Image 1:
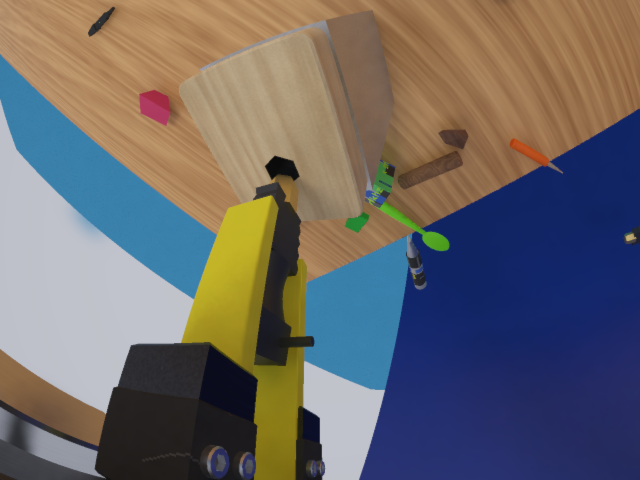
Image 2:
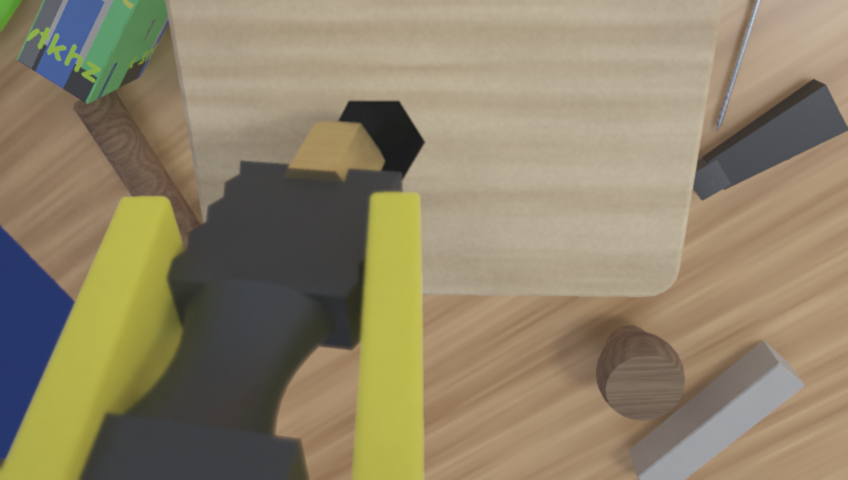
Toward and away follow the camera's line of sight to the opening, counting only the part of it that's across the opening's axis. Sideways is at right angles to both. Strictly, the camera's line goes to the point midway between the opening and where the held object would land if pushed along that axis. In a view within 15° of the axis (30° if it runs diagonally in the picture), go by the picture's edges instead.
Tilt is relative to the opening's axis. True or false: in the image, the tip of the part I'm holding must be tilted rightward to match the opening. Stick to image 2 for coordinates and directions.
False

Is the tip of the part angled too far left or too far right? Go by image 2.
Too far right

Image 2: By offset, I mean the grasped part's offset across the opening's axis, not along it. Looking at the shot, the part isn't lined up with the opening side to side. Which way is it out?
Left

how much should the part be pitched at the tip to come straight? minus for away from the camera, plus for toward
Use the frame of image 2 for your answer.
-12°

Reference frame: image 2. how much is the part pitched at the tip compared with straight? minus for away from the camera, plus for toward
+12°

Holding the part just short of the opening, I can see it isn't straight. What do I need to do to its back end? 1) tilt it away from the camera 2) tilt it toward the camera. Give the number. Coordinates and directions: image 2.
2
